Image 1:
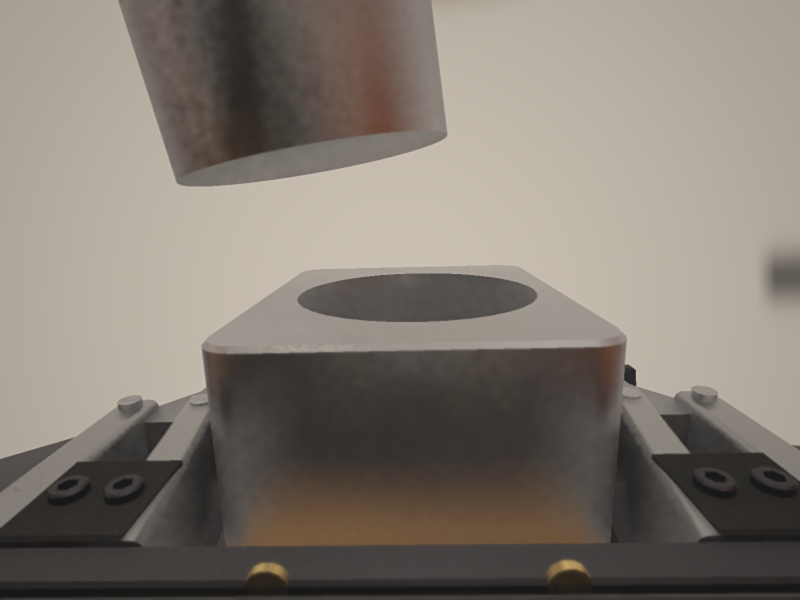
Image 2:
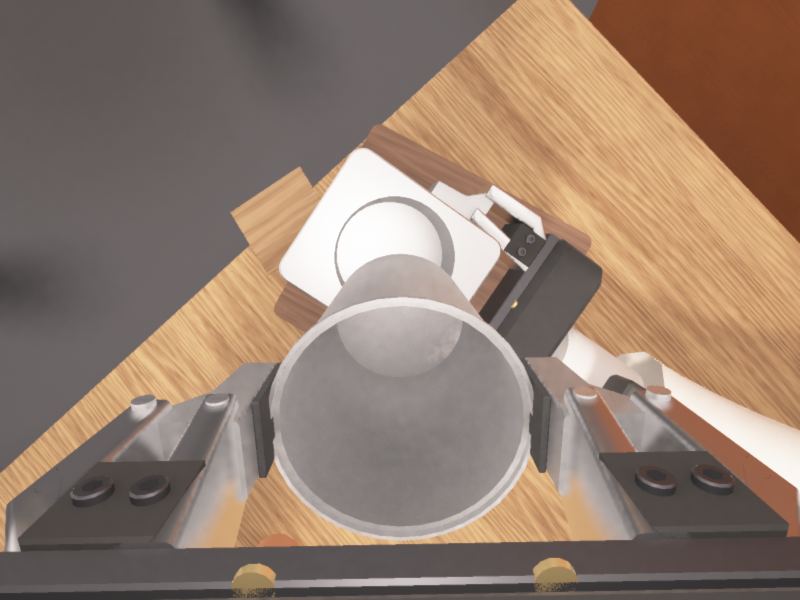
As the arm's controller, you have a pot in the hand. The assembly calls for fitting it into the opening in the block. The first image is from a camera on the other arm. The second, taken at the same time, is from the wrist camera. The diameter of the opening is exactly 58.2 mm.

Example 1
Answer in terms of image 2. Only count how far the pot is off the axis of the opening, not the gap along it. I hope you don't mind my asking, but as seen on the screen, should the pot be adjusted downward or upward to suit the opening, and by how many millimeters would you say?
Upward, 24.2 mm

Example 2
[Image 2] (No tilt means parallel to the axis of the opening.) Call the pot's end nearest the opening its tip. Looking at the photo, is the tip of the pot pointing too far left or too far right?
It's pointing too far right.

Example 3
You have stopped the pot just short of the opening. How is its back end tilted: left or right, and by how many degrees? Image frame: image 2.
Left, 5°

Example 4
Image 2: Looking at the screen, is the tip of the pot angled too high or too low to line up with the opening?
Too high

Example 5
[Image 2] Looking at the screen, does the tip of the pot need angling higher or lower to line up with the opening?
Lower

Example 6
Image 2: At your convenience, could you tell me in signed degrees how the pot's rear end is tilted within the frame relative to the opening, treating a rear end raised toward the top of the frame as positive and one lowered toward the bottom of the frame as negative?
-8°
